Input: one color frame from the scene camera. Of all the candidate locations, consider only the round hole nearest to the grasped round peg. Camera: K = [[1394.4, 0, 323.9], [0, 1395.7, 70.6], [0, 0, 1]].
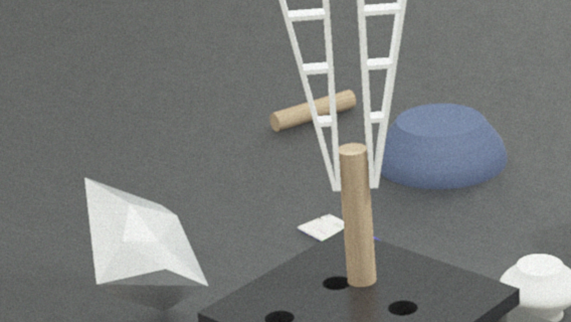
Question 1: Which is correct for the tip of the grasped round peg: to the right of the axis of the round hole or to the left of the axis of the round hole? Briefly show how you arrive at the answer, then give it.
Bottom at (362, 280), round hole at (336, 283)
Gap along the axis ≈ 0.3 mm
Pushed straight in, it lands at (362, 280)
Its miss has a component of 25.5 px right
Scale that way ≈ 2.52 px/mm
Offset = 25.5 / 2.52 = 10.1 mm
=> right
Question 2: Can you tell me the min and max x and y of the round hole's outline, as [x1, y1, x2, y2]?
[322, 275, 351, 290]
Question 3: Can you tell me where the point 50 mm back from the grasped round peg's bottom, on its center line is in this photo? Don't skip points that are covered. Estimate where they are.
(353, 164)
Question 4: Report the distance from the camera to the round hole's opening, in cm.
56.0 cm
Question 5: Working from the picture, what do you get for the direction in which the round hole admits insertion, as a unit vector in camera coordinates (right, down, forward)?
[0.06, 0.94, 0.35]
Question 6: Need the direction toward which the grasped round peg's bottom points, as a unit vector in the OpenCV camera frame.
[0.08, 0.94, 0.33]
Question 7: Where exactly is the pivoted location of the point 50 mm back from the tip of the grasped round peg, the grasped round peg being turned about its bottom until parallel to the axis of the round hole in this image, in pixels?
(355, 165)
